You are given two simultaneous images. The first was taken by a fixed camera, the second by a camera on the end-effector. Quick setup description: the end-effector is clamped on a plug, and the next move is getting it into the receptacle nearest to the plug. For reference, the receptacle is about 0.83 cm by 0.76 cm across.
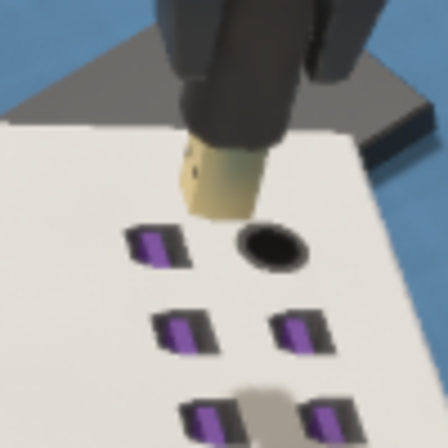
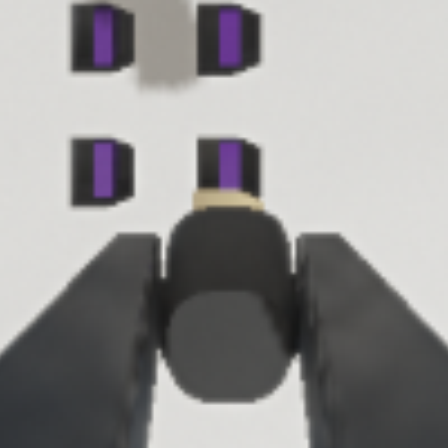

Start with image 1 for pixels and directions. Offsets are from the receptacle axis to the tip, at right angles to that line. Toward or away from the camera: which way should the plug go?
Toward the camera

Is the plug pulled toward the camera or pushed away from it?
pushed

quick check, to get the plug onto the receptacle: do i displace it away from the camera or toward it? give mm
toward the camera, 0.9 mm
